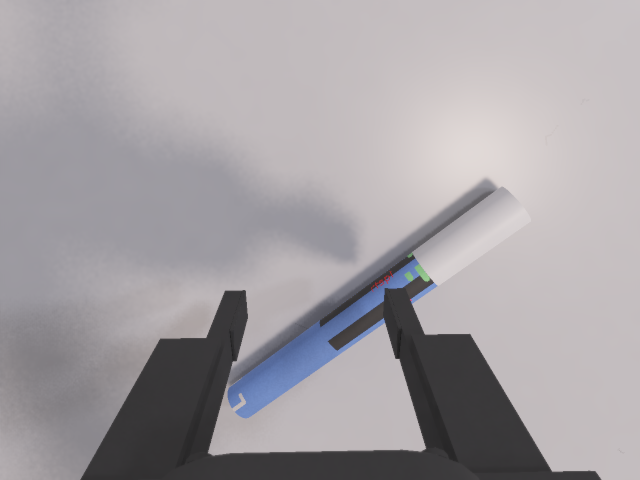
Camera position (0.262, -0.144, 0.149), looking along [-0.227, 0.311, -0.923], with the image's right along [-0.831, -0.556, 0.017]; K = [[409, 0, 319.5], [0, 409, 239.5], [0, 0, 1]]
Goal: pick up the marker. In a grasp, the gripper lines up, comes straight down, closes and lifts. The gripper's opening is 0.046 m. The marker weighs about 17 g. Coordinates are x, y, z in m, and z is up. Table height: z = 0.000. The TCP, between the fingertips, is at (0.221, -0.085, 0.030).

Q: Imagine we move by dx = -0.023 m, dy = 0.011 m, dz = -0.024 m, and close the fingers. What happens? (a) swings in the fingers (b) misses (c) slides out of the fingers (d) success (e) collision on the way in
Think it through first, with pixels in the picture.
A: Open fingertips: (290, 318) and (402, 316)
Their height above the table: 0.006 m
Way in: clear.
The fingers overlap it by 0.010 m from their tips.
Width at the pads: 0.036 m
Once gripped, the pads press on it head-on.
Weight: about 17 g
Center of mass: (365, 311), 0.006 m horizontally from the middle of where it's gripped
The pads can hold that.
Answer: d
